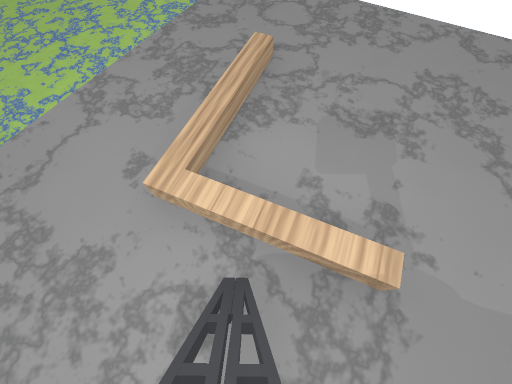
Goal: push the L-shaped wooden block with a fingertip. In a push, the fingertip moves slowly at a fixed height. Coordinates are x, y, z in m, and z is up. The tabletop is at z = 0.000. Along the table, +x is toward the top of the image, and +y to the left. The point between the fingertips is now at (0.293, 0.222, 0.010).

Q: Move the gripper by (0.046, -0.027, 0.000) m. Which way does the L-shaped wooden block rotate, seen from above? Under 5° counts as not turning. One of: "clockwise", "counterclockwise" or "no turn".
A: counterclockwise

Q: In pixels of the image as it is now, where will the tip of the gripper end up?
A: (286, 193)

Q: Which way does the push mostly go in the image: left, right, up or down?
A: up

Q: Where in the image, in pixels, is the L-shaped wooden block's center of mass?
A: (242, 148)
